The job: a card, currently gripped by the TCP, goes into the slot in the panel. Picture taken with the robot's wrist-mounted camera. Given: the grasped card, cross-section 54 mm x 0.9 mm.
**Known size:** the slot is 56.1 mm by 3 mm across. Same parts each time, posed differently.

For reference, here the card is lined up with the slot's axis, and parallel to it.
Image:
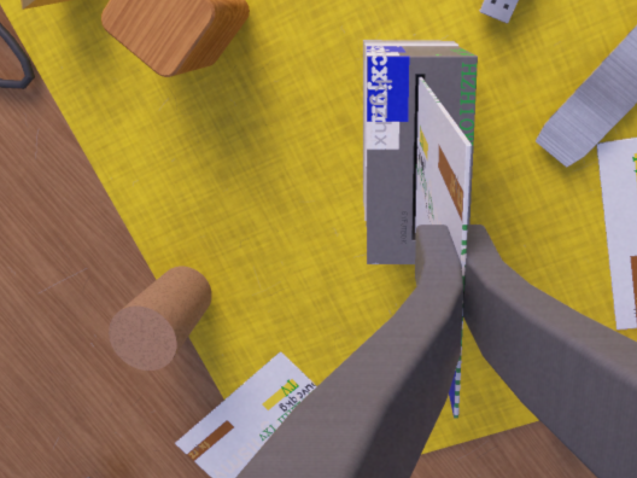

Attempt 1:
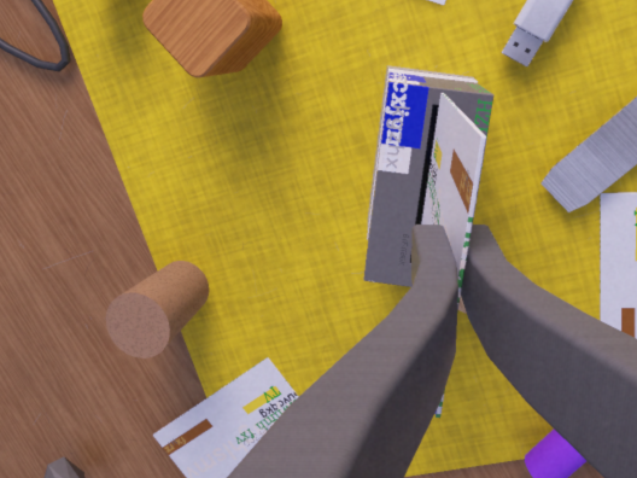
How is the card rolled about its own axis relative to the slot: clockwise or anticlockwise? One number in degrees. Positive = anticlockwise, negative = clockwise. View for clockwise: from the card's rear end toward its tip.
0
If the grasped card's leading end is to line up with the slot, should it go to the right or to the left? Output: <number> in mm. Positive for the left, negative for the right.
2.4
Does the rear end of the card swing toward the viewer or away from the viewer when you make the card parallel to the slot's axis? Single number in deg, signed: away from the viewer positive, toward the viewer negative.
2
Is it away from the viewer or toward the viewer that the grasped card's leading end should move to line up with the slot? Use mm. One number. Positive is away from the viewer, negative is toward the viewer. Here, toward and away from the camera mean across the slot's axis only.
5.2
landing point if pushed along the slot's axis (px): (429, 170)

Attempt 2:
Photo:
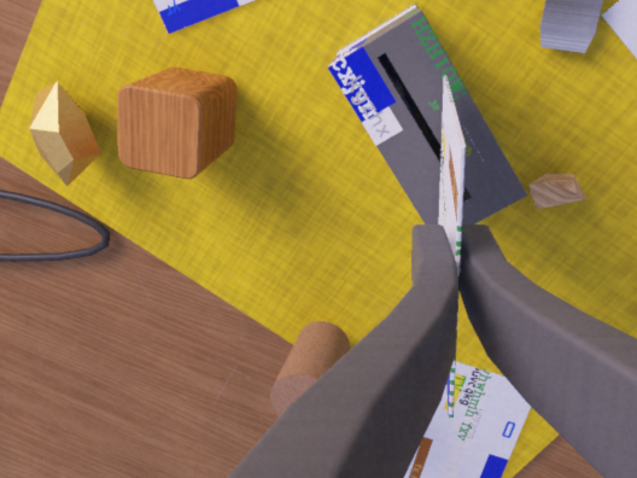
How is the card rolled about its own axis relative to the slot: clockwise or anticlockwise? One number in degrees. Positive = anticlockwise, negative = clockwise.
-31
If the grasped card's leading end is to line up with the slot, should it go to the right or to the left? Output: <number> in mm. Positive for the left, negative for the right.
5.3
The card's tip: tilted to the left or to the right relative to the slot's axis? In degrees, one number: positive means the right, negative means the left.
4
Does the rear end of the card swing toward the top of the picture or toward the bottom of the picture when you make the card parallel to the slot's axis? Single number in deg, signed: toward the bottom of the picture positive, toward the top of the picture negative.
0
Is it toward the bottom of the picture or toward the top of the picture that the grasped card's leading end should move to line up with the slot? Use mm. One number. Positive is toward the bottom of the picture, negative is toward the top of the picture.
-8.9
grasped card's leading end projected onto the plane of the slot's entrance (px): (441, 156)

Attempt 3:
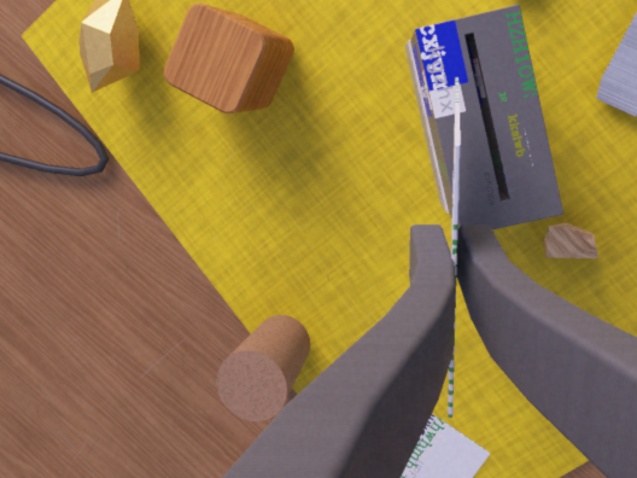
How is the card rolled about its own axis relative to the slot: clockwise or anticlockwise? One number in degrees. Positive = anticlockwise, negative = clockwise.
-13
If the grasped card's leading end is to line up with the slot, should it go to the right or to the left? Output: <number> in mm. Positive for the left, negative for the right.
-11.0
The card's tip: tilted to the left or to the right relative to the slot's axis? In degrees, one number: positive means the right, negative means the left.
7
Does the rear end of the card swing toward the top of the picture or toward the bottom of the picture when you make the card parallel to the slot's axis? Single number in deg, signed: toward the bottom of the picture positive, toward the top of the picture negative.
-10
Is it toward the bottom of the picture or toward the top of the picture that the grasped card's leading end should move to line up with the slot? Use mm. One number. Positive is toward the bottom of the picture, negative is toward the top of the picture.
-13.8
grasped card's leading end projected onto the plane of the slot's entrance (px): (453, 159)
